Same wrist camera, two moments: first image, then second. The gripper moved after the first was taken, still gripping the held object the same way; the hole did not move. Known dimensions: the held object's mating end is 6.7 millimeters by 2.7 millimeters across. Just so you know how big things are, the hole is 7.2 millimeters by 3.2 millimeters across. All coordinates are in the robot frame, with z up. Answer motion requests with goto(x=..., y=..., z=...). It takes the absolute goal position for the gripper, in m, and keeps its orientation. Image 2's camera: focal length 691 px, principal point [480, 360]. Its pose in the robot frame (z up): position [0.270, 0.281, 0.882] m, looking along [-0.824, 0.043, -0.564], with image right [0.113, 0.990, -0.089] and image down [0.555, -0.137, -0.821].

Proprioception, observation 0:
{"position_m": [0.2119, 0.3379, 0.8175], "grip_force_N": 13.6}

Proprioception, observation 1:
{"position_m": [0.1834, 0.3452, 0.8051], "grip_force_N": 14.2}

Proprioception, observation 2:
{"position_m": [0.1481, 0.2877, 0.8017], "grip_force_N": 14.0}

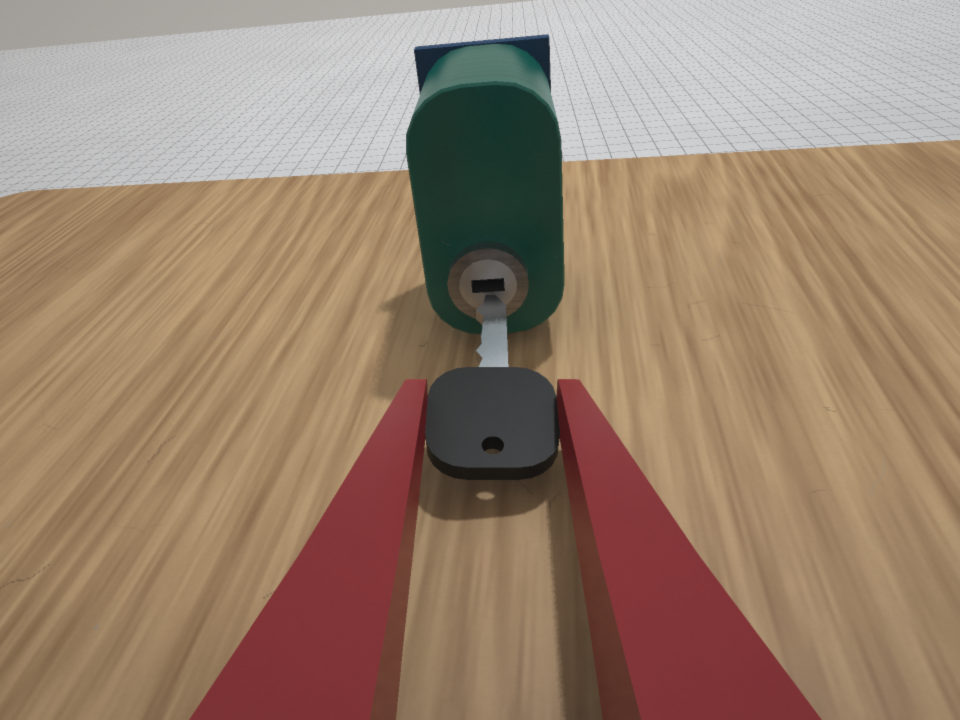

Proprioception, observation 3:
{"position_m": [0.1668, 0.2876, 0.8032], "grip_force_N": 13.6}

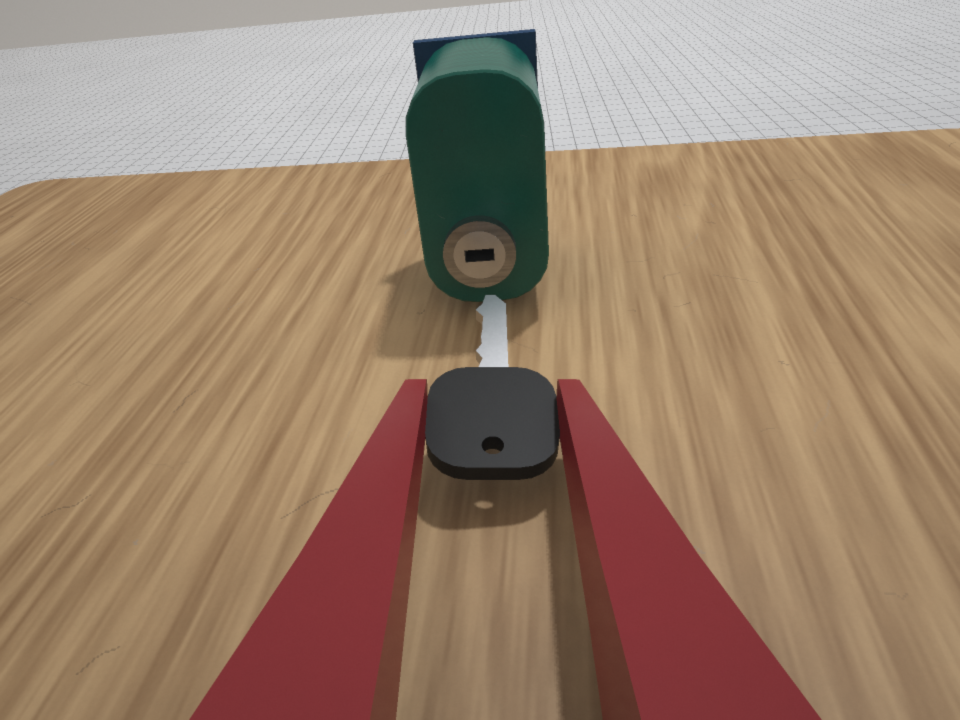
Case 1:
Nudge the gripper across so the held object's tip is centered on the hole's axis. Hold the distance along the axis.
goto(x=0.1664, y=0.2850, z=0.8049)
